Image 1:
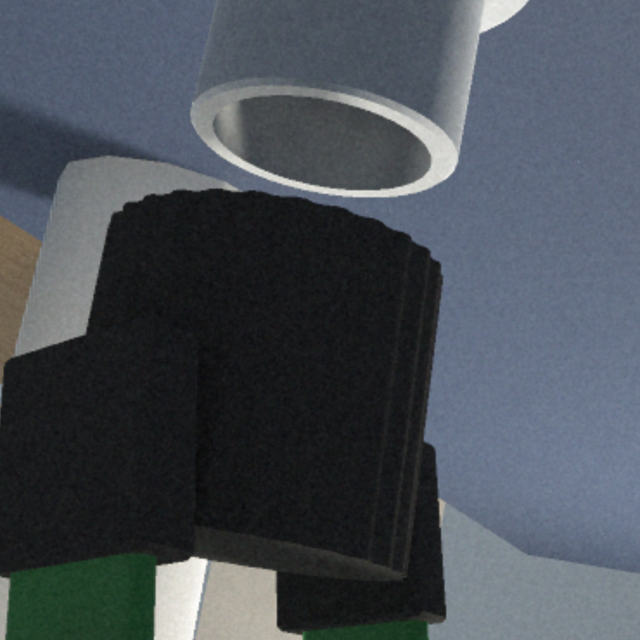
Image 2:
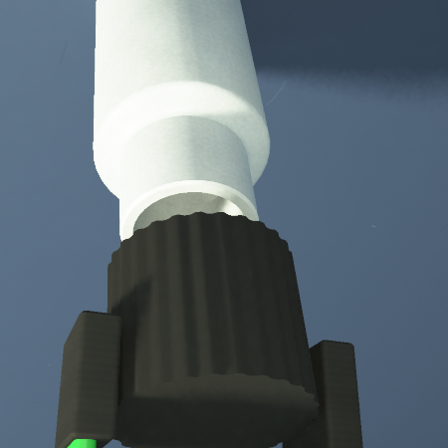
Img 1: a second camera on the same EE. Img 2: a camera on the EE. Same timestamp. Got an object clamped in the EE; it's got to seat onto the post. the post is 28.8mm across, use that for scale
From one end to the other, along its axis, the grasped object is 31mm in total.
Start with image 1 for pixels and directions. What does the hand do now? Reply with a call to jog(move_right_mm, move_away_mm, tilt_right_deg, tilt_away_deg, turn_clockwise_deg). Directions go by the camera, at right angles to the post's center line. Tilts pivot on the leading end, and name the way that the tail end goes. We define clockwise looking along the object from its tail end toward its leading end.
jog(2.5, -1.8, -2, 2, 0)
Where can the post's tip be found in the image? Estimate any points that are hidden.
(321,146)
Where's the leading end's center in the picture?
(274,257)
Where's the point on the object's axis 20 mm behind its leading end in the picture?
(243,443)
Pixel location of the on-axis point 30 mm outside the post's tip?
(265,421)
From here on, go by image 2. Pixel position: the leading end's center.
(200,271)
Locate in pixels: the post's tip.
(190,233)
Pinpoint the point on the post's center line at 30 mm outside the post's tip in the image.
(202,358)
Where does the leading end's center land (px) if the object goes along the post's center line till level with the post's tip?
(195,223)
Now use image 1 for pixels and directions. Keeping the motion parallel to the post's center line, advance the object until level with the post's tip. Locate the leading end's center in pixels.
(297,148)
